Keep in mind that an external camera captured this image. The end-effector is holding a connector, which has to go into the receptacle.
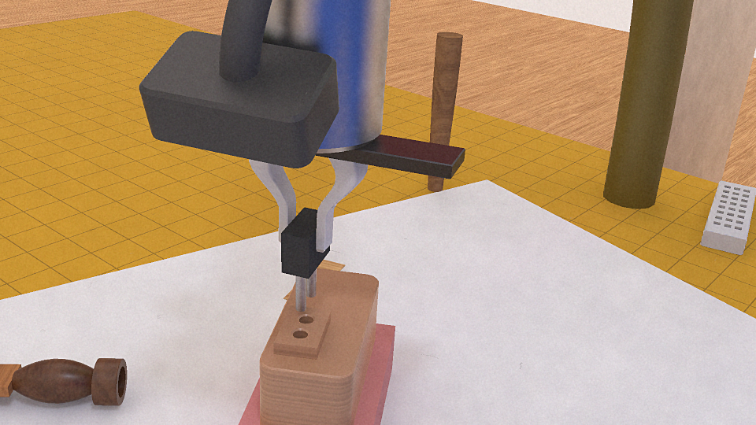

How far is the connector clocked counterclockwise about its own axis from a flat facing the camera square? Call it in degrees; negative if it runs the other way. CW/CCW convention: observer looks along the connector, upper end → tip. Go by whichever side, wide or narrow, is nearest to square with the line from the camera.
-23
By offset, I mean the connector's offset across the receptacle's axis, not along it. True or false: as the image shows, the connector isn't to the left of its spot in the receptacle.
True
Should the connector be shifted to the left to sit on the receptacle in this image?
Yes
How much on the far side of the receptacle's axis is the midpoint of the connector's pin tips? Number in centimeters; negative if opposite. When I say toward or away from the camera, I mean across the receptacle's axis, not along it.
+1.60
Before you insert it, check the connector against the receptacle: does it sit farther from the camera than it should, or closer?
Farther
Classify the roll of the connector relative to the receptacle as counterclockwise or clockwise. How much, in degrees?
clockwise, 10 degrees
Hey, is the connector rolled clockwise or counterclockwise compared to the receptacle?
clockwise
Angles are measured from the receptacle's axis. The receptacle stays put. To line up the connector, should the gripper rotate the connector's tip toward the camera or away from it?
Rotate the tip 4° toward the camera.
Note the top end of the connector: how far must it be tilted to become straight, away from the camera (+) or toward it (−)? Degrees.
4°
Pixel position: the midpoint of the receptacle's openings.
[303, 325]
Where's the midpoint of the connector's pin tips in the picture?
[306, 301]
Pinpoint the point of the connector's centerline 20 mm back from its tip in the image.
[306, 265]
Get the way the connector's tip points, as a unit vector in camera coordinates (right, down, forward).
[-0.05, 0.87, 0.49]
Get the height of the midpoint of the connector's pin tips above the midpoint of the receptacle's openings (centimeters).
0.29 cm
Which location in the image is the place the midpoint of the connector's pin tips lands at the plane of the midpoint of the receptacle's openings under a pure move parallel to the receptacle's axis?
[306, 306]
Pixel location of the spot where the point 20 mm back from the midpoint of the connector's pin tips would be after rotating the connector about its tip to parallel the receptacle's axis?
[307, 263]
